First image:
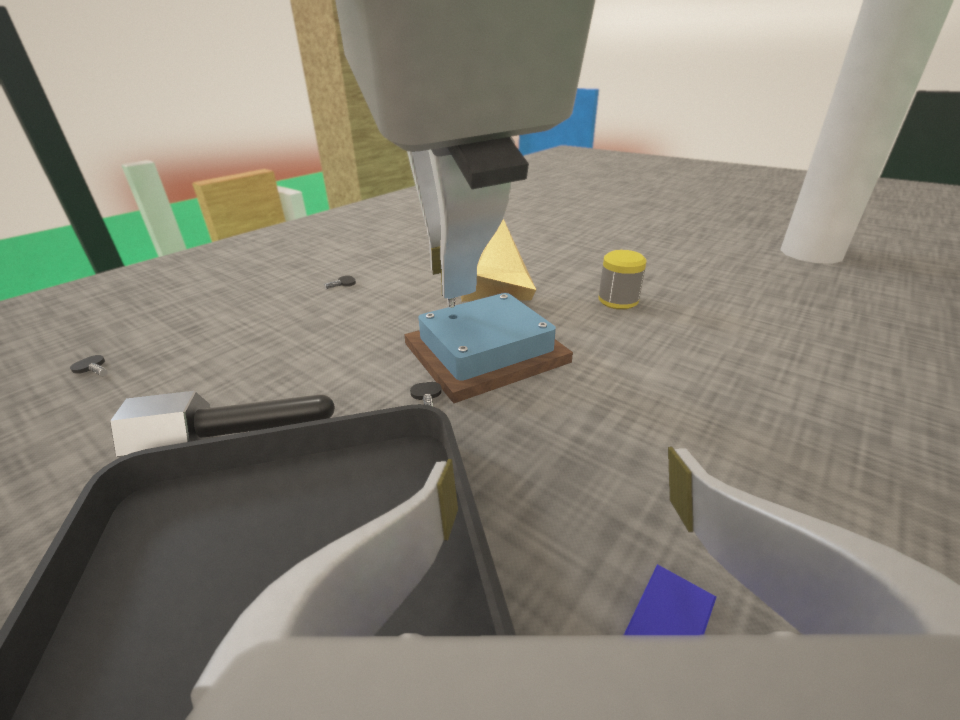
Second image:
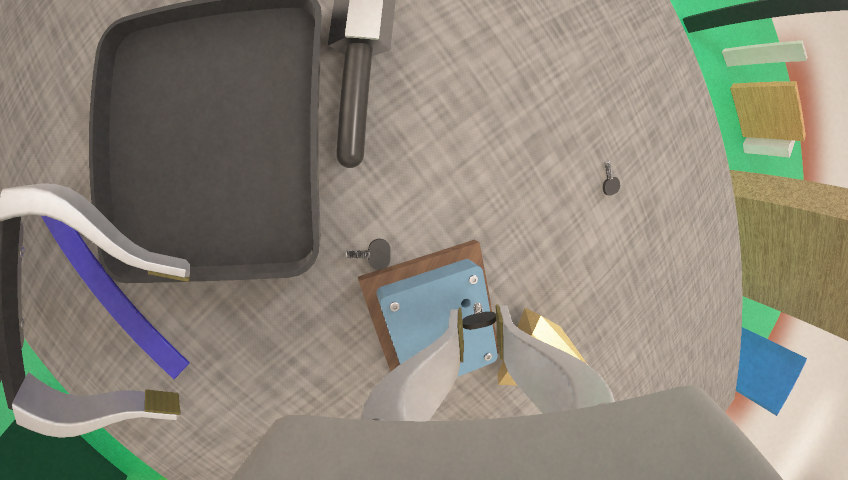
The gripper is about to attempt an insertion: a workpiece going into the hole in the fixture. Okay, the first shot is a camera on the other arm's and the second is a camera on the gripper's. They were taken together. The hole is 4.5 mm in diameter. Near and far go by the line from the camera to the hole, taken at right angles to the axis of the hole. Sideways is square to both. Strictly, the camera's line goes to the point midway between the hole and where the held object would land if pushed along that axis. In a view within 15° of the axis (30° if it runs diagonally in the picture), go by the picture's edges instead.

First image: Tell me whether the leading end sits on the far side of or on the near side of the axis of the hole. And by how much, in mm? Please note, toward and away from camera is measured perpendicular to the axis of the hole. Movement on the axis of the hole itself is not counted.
4 mm to the far side
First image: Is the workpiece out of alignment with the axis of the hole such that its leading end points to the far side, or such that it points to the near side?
Far side
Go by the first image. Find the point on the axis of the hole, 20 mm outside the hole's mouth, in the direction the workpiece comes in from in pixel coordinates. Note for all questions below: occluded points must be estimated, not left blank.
(451, 280)
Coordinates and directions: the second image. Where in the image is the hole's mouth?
(465, 303)
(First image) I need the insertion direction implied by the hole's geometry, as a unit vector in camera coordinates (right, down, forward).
[0.01, 0.83, 0.55]
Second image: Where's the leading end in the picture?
(477, 306)
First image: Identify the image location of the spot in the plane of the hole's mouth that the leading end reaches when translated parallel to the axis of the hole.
(451, 313)
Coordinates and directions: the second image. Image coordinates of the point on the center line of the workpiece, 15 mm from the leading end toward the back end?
(479, 320)
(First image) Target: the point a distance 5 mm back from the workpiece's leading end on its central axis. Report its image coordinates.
(451, 298)
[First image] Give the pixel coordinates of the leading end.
(451, 305)
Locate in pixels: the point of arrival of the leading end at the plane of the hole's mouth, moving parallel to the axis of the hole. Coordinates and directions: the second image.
(473, 302)
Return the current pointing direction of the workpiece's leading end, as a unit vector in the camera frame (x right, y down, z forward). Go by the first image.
[-0.05, 0.57, 0.82]
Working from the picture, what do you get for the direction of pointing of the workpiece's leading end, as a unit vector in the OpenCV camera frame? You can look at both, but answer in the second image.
[0.11, -0.19, 0.98]
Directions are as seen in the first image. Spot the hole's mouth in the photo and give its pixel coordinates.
(453, 316)
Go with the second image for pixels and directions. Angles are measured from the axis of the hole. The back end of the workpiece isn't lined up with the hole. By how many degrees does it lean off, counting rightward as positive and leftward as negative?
-14.3°
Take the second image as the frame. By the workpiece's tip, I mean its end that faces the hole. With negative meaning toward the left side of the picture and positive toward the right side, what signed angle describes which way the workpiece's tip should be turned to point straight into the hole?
-14.3°
